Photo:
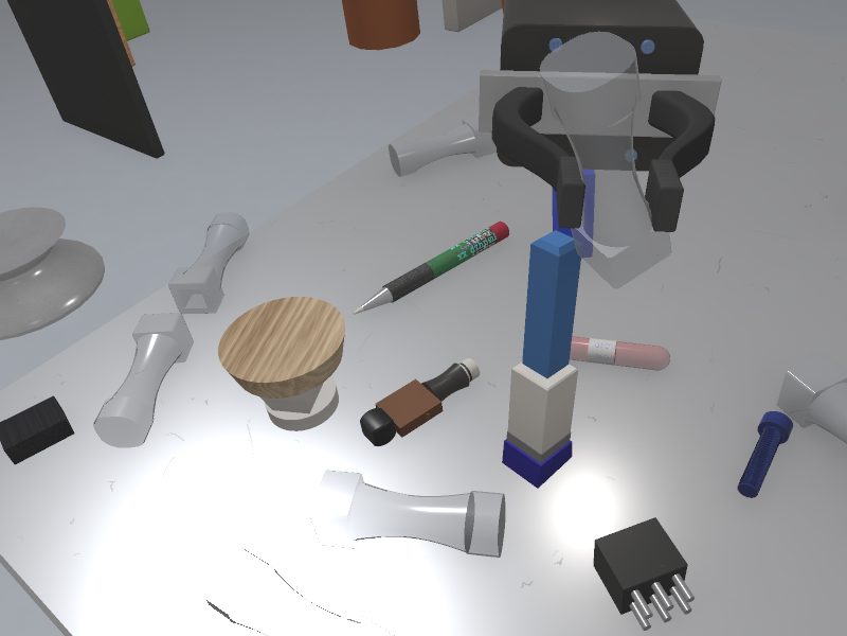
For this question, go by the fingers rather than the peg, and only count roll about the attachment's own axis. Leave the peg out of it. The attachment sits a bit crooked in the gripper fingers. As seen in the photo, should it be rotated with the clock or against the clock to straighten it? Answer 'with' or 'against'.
with
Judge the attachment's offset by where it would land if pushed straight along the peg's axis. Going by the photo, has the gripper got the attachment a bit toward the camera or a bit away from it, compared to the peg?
A bit toward the camera, 14.8 mm.
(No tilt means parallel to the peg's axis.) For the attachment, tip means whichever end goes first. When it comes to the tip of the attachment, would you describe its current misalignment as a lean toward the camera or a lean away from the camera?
Away
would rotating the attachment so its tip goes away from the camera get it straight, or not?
no
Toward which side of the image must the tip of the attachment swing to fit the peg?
Left
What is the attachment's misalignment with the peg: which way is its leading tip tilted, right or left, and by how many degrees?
Right, 14 degrees
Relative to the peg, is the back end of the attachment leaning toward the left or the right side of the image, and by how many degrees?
Toward the left side, 14 degrees
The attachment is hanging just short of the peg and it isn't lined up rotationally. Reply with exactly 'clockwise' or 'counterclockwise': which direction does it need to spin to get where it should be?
counterclockwise
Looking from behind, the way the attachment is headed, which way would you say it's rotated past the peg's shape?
Clockwise.
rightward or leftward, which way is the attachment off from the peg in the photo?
rightward
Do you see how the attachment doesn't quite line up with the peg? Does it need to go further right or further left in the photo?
It needs to go further left.
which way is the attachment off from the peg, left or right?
right
